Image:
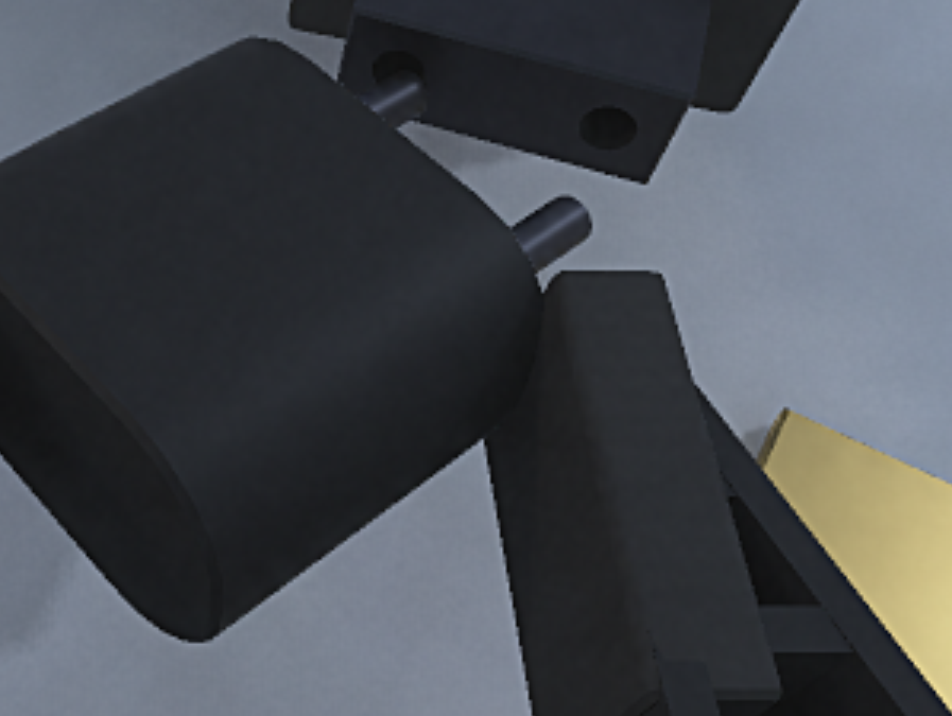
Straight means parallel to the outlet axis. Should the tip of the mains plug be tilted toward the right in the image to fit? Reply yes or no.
no

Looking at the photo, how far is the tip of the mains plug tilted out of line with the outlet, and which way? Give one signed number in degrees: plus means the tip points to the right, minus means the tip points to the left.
31°

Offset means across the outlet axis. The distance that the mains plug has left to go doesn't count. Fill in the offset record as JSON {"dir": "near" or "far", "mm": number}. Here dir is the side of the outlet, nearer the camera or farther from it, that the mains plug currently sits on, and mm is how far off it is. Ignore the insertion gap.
{"dir": "far", "mm": 0.7}

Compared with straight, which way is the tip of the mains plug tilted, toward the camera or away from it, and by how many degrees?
Away from the camera, 4°

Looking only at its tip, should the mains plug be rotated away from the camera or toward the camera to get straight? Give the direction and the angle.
Toward the camera, 4°

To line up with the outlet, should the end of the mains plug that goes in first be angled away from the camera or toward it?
toward

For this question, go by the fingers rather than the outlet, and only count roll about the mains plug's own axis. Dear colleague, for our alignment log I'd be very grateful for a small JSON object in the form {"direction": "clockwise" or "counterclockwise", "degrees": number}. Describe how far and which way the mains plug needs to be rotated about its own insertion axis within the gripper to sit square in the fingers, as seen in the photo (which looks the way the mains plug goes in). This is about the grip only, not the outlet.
{"direction": "counterclockwise", "degrees": 2}

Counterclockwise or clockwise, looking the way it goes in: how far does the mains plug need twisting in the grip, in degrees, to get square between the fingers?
counterclockwise, 2 degrees
